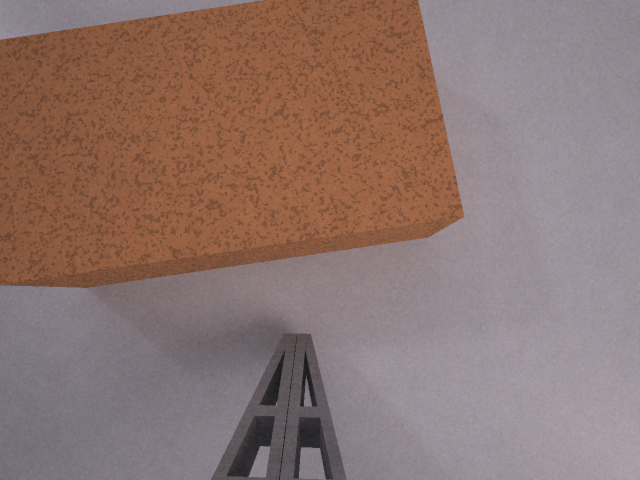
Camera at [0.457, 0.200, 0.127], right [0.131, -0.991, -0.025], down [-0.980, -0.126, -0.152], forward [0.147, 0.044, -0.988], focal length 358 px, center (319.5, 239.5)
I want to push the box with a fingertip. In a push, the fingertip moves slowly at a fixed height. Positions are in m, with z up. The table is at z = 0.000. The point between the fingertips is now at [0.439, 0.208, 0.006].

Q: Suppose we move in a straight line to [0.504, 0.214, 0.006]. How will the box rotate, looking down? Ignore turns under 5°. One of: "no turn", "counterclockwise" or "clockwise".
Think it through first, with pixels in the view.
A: The push goes from [297, 345] to [304, 156].
In the view, it goes mostly up.
The center of mass is at [233, 148]. Projected to the push's height, it's at [242, 161].
The push's line passes right of the center of mass.
Pushing up, right of the center of mass, turns it counterclockwise.
Answer: counterclockwise
